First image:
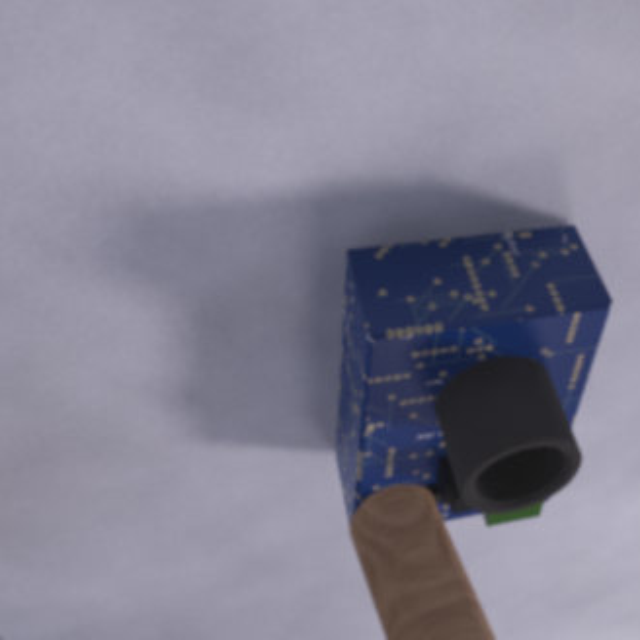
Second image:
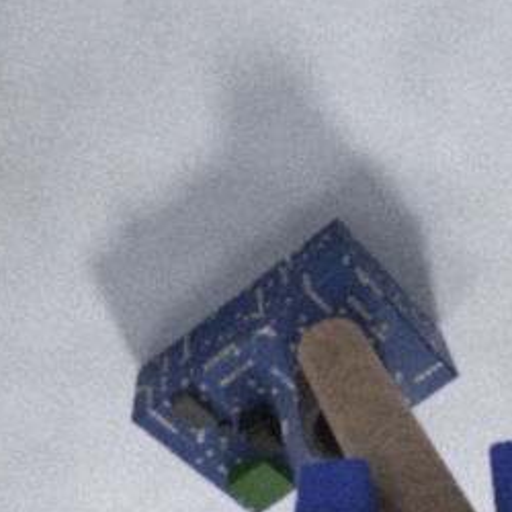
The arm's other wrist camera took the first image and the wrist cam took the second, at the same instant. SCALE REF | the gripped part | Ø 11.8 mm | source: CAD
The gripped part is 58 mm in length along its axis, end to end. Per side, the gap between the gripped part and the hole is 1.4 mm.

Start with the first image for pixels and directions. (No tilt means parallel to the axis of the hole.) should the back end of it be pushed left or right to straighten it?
left
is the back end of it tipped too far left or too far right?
right
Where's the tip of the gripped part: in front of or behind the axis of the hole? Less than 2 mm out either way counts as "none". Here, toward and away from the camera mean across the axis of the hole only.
In front
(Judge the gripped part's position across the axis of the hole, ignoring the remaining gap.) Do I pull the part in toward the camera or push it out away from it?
Push it out away from the camera, 17.4 mm.
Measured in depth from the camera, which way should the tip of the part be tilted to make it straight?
Toward the camera
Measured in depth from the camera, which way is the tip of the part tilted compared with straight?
Away from the camera
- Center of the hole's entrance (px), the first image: (522, 478)
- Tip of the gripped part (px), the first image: (390, 512)
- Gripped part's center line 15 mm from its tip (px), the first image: (428, 609)
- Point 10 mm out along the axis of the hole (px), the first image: (543, 538)
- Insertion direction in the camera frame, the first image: [-0.27, -0.65, 0.71]
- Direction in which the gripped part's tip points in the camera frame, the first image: [-0.39, -0.50, 0.77]
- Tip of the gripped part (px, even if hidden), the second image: (329, 345)
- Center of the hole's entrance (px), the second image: (352, 428)
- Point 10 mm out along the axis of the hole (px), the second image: (359, 464)
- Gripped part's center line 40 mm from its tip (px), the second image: (419, 504)
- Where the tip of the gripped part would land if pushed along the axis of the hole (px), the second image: (324, 320)
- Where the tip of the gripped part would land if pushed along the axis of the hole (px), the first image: (378, 461)
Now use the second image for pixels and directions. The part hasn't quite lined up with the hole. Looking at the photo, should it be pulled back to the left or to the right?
It should be pulled back to the right.
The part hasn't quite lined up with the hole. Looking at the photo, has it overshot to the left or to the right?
It has overshot to the left.
